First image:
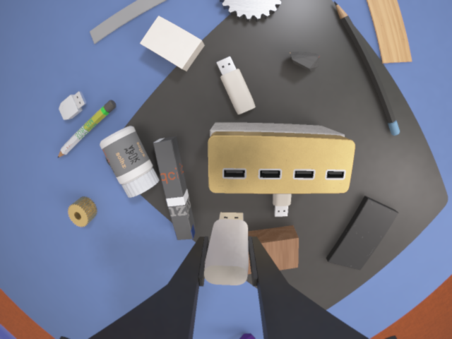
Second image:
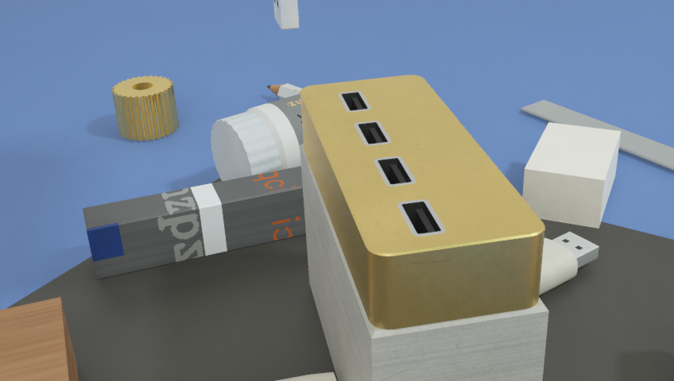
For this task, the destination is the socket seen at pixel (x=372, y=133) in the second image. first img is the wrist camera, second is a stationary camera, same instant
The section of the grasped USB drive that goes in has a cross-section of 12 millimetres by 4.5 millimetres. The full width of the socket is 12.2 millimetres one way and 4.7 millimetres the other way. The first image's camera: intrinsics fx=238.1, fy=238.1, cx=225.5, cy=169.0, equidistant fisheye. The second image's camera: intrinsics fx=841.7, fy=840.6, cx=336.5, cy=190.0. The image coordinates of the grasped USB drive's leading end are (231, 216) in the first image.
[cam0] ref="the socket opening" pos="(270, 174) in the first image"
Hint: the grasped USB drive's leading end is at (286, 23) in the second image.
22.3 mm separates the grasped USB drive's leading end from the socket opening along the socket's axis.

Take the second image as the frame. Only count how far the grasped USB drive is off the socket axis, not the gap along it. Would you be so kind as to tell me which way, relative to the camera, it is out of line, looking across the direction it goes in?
Away from the camera
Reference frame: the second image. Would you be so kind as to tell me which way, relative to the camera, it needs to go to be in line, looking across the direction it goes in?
Toward the camera
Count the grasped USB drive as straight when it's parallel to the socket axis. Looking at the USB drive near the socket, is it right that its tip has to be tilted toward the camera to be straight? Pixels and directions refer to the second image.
No
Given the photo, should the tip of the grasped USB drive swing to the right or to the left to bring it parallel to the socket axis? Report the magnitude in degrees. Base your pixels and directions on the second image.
0°
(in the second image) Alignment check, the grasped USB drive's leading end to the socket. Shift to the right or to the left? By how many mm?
20 mm right
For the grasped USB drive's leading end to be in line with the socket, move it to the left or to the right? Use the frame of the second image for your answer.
right
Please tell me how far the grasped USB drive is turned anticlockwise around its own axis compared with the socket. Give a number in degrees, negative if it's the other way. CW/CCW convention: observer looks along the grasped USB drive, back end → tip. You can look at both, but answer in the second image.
1
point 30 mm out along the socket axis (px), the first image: (279, 194)
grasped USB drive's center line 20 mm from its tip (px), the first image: (229, 237)
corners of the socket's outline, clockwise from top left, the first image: (260, 170), (280, 170), (279, 177), (259, 177)
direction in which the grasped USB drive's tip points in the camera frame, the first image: [0.07, -0.29, 0.95]
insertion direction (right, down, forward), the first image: [0.03, -0.30, 0.95]
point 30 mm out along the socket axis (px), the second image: (369, 10)
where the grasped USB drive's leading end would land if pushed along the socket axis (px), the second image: (292, 106)
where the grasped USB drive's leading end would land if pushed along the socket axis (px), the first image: (231, 198)
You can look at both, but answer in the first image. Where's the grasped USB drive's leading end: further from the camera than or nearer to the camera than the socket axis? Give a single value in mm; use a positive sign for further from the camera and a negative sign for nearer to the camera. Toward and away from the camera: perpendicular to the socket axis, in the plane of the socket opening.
11
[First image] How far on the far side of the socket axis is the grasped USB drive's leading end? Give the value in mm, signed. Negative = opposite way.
11
